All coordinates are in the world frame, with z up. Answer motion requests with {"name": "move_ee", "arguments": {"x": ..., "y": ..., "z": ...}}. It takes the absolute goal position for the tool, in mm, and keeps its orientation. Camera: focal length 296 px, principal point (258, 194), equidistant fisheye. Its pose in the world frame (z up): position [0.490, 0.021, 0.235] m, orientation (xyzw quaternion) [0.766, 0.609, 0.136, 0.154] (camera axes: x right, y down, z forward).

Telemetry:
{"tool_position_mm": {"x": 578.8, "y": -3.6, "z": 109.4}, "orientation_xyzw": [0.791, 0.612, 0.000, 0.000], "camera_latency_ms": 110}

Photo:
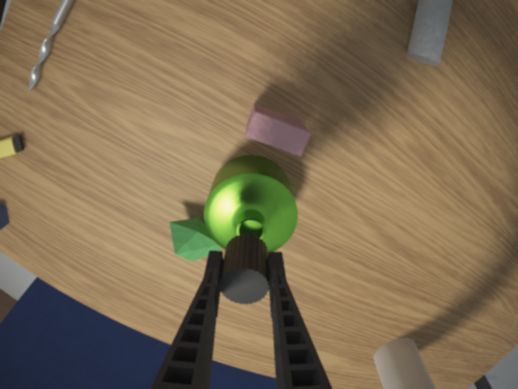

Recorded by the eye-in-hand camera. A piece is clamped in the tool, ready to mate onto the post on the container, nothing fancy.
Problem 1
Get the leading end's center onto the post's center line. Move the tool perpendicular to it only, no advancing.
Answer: {"name": "move_ee", "arguments": {"x": 579.7, "y": -1.5, "z": 109.4}}
